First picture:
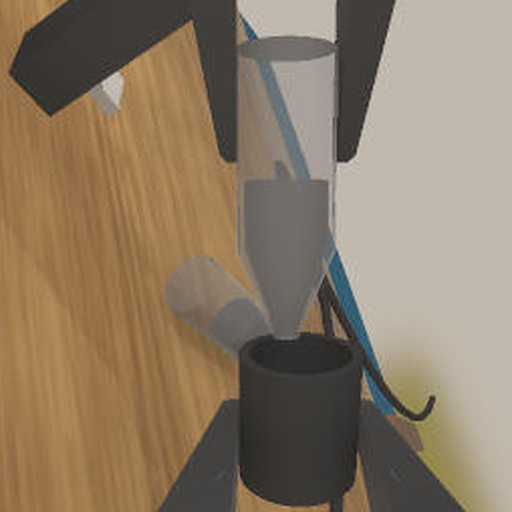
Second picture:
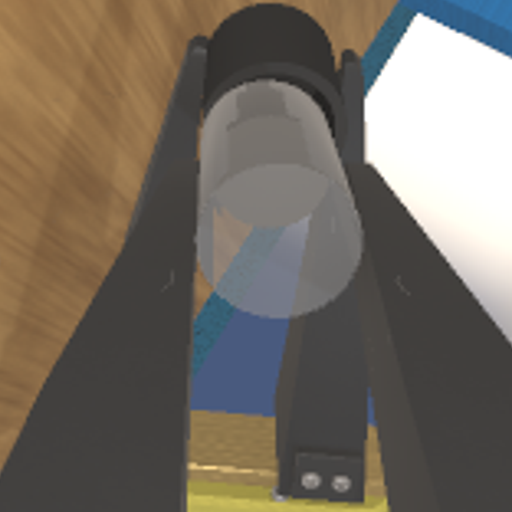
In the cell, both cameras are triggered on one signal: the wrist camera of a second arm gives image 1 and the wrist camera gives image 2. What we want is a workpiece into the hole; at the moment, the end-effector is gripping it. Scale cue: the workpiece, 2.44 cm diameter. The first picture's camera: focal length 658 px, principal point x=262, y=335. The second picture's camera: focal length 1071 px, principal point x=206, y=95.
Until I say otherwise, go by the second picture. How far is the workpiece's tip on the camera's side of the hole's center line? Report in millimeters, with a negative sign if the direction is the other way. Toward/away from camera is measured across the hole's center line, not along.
5.7
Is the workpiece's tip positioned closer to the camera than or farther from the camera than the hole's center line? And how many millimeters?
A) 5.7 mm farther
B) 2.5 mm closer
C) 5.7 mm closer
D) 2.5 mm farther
C
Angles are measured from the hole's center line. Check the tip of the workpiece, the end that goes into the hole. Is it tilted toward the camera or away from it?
Away from it
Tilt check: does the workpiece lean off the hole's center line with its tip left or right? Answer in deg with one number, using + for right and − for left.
-1
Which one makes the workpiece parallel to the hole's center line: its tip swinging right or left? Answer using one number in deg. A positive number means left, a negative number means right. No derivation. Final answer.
-1
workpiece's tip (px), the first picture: x=286, y=337
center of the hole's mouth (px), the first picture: x=300, y=353
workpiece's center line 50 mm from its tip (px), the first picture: x=286, y=134
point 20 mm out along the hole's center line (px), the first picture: x=303, y=275
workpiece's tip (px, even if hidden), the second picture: x=261, y=110
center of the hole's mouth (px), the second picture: x=274, y=128
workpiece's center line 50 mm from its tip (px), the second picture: x=272, y=195
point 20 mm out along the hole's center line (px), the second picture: x=278, y=176
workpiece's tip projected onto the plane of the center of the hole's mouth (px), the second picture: x=260, y=105
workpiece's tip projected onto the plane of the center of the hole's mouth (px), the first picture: x=285, y=345
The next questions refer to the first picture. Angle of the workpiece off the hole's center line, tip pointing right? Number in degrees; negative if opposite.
1
